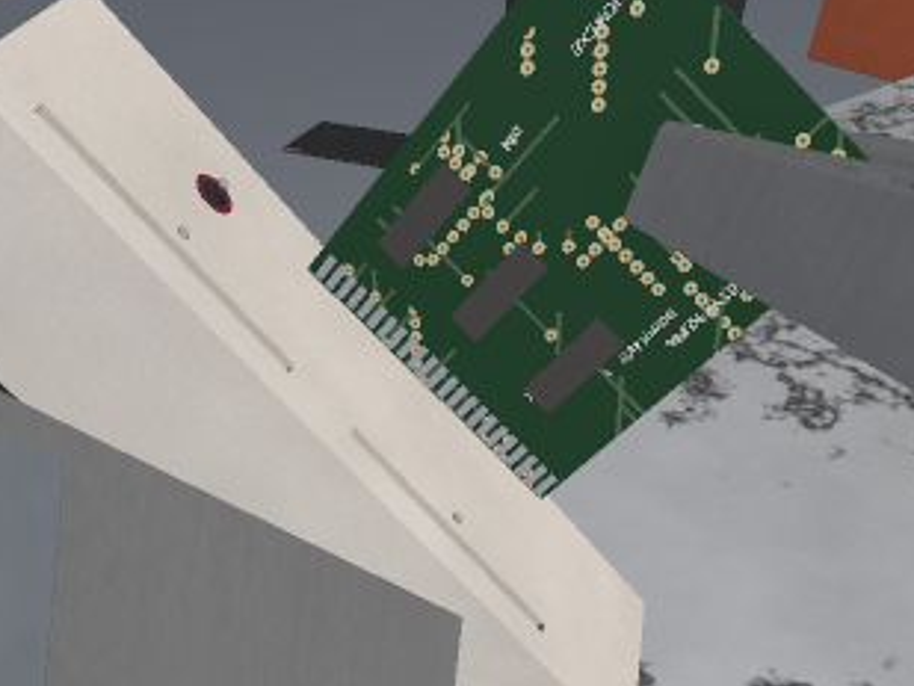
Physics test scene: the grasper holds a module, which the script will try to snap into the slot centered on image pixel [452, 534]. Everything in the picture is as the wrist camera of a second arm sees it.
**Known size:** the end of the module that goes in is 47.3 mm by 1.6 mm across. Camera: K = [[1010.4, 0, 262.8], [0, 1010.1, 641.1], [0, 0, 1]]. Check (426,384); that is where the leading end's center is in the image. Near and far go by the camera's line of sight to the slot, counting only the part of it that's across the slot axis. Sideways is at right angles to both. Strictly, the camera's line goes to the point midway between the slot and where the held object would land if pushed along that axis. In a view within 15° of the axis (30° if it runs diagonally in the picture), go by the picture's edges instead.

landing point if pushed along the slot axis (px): (359,431)
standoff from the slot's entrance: 14 mm
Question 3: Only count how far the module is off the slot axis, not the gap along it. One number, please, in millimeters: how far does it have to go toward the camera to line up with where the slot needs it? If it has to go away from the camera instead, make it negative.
-8 mm
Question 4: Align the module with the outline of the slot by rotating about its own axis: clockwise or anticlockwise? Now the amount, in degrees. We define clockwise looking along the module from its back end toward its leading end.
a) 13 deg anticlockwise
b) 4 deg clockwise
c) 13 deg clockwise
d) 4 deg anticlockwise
a
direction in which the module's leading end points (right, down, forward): [-0.57, 0.53, 0.63]
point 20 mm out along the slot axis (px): (557,476)
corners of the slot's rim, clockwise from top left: (353,425), (544,622), (542,632), (349,434)
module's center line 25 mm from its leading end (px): (556,250)
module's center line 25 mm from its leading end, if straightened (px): (574,281)
